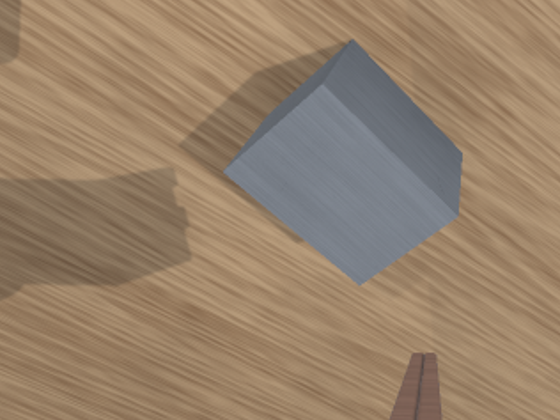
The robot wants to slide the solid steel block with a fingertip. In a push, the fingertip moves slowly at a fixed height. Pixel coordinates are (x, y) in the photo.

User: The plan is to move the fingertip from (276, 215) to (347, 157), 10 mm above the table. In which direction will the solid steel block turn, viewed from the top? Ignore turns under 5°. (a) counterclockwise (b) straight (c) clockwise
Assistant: b
